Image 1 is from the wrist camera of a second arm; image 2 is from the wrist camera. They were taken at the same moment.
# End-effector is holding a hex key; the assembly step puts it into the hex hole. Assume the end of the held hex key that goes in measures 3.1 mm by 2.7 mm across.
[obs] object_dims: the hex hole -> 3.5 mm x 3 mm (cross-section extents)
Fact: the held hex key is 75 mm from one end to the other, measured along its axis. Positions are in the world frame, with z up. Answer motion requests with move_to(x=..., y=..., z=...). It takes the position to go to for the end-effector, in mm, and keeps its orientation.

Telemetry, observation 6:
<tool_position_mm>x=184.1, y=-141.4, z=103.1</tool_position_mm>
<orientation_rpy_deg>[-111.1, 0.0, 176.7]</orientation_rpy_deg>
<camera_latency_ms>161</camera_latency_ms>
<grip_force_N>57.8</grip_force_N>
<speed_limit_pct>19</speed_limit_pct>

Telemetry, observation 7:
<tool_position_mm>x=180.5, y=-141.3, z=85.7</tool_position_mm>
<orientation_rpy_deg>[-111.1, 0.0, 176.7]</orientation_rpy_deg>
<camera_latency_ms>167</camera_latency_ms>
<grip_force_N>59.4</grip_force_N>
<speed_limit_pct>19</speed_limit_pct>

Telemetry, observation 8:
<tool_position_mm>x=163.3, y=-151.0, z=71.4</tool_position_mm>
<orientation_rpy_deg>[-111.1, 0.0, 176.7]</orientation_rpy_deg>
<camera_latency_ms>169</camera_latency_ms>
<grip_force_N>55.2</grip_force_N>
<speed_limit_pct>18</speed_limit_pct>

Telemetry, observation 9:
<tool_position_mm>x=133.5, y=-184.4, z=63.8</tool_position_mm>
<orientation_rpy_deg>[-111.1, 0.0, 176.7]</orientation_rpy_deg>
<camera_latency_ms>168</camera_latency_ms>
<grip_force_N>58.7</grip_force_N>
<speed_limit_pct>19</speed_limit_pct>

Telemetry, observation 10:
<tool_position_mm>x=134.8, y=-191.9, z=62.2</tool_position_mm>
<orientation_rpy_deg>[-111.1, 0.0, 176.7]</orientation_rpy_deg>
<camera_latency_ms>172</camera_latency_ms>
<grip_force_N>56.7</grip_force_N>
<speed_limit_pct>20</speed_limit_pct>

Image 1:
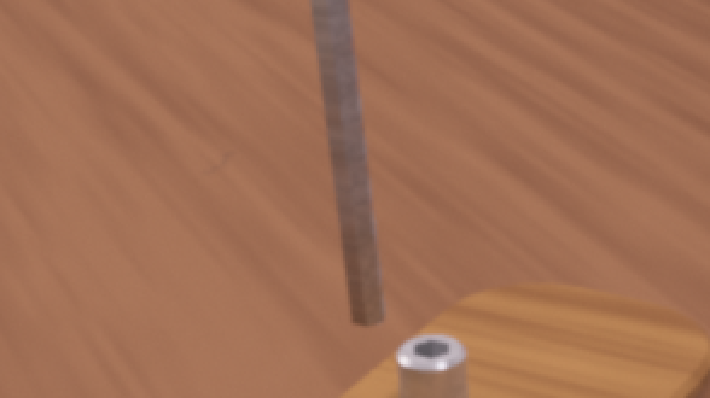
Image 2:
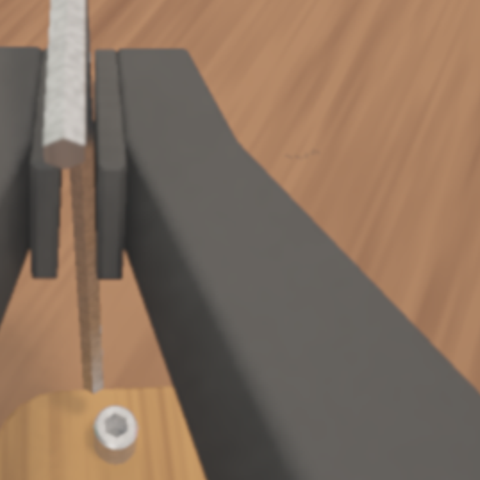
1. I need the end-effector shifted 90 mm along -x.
move_to(x=44.8, y=-191.9, z=62.2)
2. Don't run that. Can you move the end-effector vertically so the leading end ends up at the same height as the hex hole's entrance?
move_to(x=134.8, y=-191.9, z=58.9)
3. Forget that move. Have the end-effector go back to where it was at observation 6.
move_to(x=184.1, y=-141.4, z=103.1)
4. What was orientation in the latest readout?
[-111.1, 0.0, 176.7]
